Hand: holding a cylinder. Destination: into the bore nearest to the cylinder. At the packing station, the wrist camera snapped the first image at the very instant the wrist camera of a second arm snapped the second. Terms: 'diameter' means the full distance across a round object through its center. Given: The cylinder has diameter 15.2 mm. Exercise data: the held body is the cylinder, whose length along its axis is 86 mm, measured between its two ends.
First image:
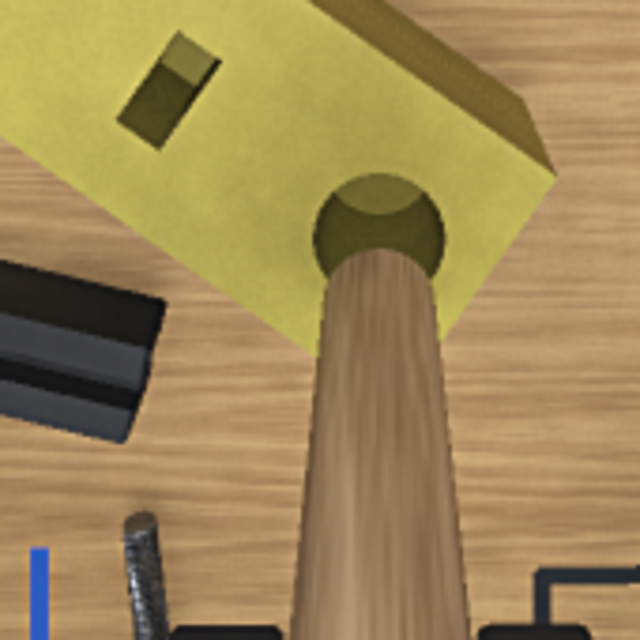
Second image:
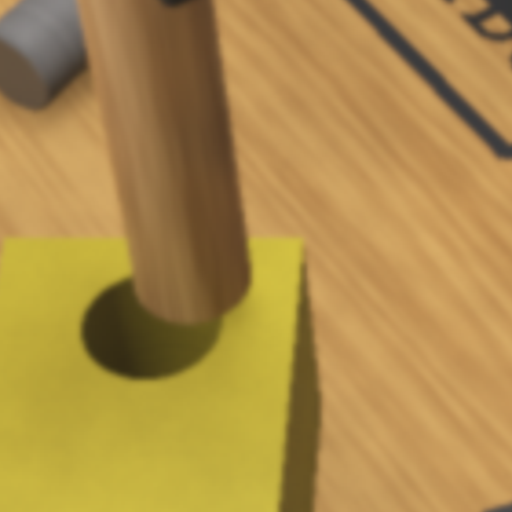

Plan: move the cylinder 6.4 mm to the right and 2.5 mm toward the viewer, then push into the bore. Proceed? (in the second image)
Not yet. That move goes the wrong way. Shift the cylinder 6.4 mm to the left and 2.5 mm toward the viewer. Then guide it straight in.
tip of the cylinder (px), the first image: (379, 305)
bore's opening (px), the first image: (379, 239)
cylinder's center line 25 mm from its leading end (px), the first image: (379, 416)
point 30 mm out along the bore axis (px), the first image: (379, 357)
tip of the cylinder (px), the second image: (193, 278)
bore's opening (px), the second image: (151, 325)
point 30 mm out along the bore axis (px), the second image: (119, 160)
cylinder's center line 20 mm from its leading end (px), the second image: (174, 168)
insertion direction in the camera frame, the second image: [0.05, 0.58, 0.81]
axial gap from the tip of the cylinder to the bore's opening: 4.6 mm
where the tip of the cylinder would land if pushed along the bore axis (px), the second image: (197, 302)
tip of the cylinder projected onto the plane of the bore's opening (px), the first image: (379, 288)
